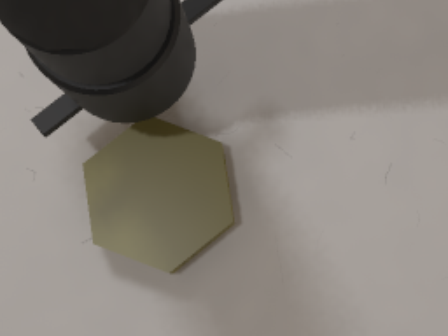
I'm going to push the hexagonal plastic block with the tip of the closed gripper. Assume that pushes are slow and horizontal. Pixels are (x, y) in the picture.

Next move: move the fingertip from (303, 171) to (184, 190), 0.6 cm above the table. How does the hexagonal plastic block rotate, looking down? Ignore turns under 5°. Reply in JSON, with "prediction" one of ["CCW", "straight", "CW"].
{"prediction": "straight"}
